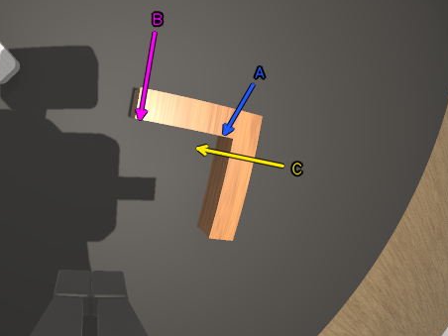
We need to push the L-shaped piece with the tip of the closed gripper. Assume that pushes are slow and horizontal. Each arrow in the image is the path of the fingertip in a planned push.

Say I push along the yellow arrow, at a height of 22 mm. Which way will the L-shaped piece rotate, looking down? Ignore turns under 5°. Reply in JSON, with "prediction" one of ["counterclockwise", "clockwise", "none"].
{"prediction": "none"}
